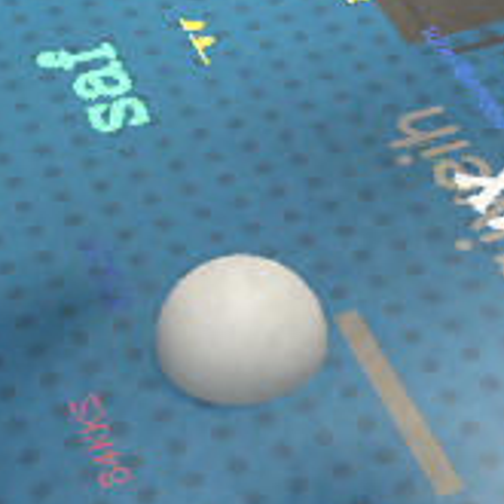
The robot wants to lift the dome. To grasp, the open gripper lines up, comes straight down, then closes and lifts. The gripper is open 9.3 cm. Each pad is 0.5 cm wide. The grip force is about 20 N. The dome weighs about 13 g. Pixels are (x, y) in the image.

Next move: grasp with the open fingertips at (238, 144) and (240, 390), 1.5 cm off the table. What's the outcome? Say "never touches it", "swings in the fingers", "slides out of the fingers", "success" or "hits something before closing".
slides out of the fingers
